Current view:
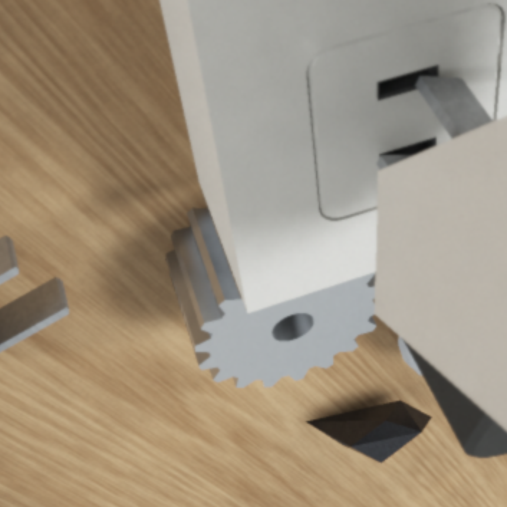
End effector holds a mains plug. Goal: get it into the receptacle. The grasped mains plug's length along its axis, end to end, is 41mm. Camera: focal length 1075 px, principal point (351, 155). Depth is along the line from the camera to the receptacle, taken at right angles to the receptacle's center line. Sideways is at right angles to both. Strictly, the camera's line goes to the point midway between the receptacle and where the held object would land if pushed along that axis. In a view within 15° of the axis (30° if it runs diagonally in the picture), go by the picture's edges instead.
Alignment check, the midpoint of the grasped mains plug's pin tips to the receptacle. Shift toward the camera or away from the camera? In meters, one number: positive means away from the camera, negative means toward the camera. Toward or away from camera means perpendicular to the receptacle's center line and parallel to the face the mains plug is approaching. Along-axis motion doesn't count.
-0.0004

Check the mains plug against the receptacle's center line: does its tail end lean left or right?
right

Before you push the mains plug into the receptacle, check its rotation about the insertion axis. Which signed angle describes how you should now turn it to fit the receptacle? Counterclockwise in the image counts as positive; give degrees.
+25°
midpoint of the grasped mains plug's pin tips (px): (417, 119)
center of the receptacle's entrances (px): (408, 119)
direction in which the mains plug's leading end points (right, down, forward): [-0.39, -0.67, 0.63]
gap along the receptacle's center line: 0.0004 m
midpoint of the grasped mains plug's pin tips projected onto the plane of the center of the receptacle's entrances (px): (415, 117)
